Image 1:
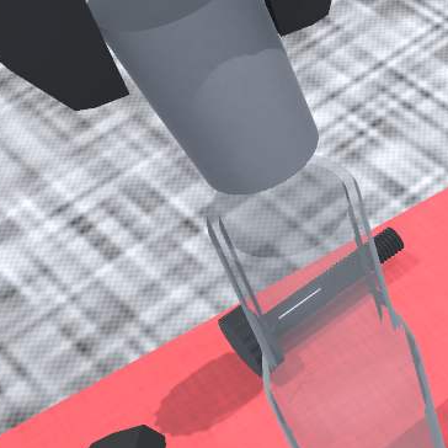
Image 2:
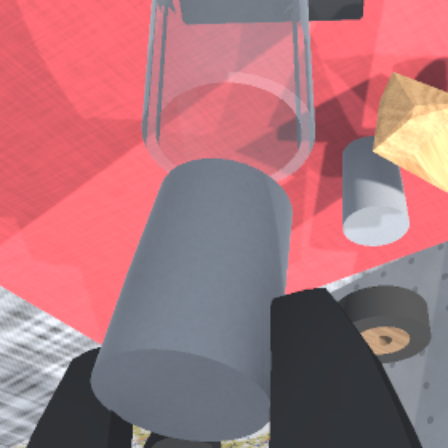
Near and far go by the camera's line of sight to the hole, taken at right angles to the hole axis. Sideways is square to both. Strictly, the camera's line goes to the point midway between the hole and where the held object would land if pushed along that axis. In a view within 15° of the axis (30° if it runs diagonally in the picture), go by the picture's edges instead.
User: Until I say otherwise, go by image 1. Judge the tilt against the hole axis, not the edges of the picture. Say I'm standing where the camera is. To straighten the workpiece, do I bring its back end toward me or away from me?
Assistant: Toward

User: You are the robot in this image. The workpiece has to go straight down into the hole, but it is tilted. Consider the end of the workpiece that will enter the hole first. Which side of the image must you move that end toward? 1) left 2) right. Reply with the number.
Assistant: 1
